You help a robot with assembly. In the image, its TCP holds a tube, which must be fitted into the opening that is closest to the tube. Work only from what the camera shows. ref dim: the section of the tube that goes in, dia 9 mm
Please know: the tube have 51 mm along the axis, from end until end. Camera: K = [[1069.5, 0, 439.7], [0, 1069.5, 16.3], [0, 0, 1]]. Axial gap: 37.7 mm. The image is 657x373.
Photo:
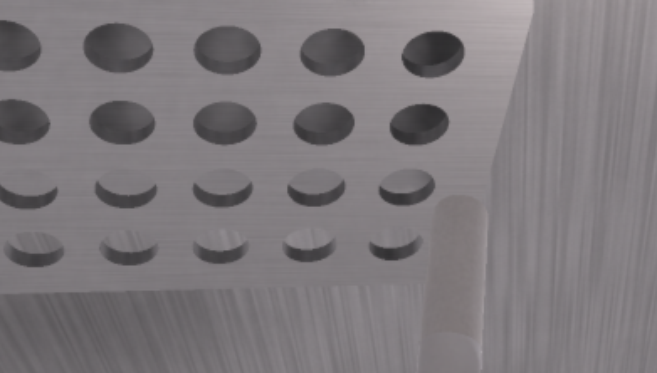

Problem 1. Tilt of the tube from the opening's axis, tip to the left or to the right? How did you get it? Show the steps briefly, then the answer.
Tip at (460, 210)
20 mm back along its center line: (452, 318)
If it were straight, that would be at (480, 316)
The difference has a component of 28.2 px to the left
At about 6.75 px/mm, that's 28.2 / 6.75 = 4.2 mm
Its rear end leans asin(4.2 / 20) = 12° that way, so its tip points to the right
Answer: right
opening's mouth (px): (433, 54)
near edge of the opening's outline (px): (428, 31)
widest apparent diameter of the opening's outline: 64 px
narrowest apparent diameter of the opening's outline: 46 px
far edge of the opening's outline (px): (437, 77)
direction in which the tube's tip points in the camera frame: [0.07, -0.66, 0.75]
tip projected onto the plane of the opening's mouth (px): (430, 53)
